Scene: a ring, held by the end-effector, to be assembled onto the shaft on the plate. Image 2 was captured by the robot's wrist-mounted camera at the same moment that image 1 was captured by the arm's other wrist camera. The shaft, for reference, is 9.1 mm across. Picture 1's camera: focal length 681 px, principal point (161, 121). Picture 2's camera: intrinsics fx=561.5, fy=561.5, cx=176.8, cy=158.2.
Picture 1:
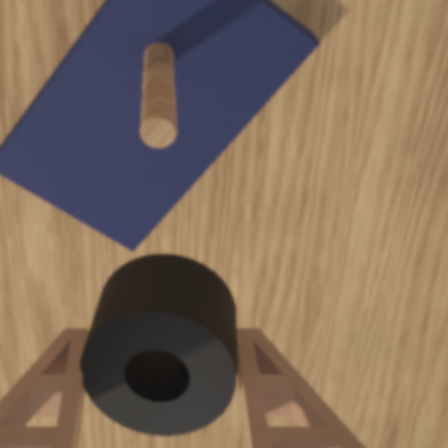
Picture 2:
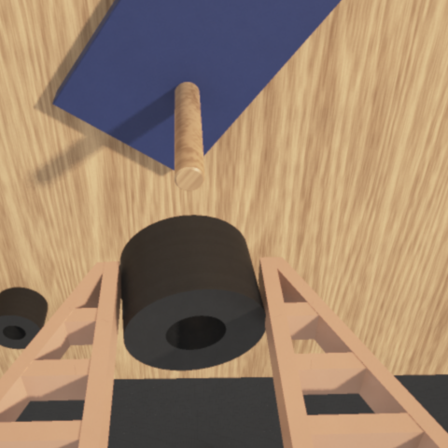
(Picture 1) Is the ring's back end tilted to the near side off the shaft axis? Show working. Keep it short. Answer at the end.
Leading end at (167, 311)
10 mm back along its center line: (162, 345)
If it were straight, that would be at (168, 349)
The difference has a component of 3.6 px to the near side
At about 4.01 px/mm, that's 3.6 / 4.01 = 0.9 mm
Its back end leans asin(0.9 / 10) = 5° that way, so its leading end points to the far side
Answer: yes

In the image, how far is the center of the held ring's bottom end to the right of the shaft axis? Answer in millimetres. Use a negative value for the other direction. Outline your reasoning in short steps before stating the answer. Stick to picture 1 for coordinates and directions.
Leading end at (167, 311), shaft at (158, 132)
Gap along the axis ≈ 46.3 mm
Pushed straight on, it lands at (165, 185)
Its miss has a component of 6.3 px right
Scale that way ≈ 3.96 px/mm
Offset = 6.3 / 3.96 = 1.6 mm
Answer: +1.6

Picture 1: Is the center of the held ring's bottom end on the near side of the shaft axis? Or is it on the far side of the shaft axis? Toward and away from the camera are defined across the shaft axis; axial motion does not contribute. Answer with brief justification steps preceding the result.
Picture 1: leading end at (167, 311), shaft at (158, 132)
Picture 2: leading end at (184, 258), shaft at (189, 180)
Let g be the gap along the axis, d the offset away from picture 1's camera, and s the offset to the right in picture 1
s ≈ 1.6 mm
In picture 1 it looks 35.4 mm out along the axis: 0.47 g + 0.88 d - 0.01 s = 35.4
In picture 2 it looks 16.5 mm out along the axis: 0.62 g - 0.79 d = 16.5
Solving: g = 46.4 mm, d = 15.5 mm
Answer: far side

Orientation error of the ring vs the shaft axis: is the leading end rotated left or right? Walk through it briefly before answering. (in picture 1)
Leading end at (167, 311)
10 mm back along its center line: (162, 345)
If it were straight, that would be at (168, 349)
The difference has a component of 6.0 px left
At about 5.44 px/mm, that's 6.0 / 5.44 = 1.1 mm
Its back end leans asin(1.1 / 10) = 6° that way, so its leading end points right
Answer: right
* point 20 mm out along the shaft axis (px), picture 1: (158, 175)
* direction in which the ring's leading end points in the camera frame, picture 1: [0.11, -0.37, 0.92]
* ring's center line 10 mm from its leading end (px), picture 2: (190, 297)
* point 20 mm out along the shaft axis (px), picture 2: (191, 226)
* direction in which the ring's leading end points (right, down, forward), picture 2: [-0.12, -0.65, 0.75]
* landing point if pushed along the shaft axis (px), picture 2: (182, 136)
